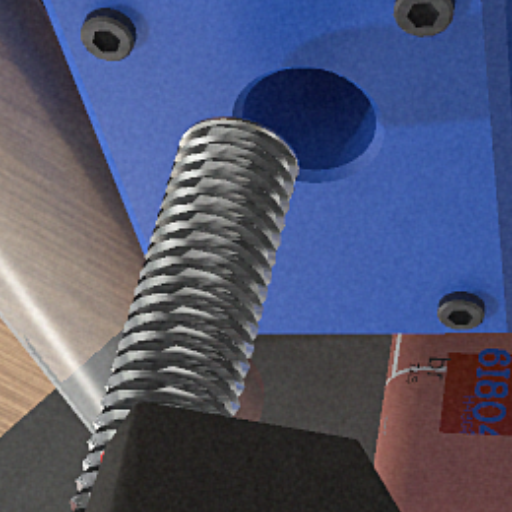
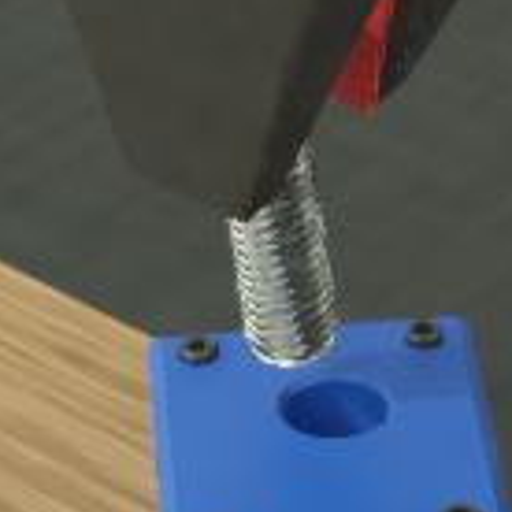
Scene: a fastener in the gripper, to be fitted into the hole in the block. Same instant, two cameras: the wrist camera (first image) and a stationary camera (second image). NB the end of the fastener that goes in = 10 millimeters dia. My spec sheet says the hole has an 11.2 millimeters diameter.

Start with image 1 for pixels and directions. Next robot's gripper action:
Swing the fastener's back end 9° closer to the camera, pivoting on its leading end. Move the fastener 4.8 mm right and 1.7 mm farther from the camera. Then slide it straight in.
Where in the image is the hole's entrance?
(307, 127)
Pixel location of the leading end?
(240, 153)
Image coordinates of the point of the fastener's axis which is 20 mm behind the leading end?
(179, 372)
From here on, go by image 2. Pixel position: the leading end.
(294, 338)
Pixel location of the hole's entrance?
(335, 404)
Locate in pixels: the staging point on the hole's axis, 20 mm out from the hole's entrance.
(327, 243)
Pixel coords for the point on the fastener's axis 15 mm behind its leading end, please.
(277, 230)
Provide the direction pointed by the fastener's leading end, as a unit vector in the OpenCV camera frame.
[0.15, 0.86, 0.49]
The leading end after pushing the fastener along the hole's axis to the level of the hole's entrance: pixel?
(296, 389)
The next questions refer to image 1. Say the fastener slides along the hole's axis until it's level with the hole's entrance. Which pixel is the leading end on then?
(253, 99)
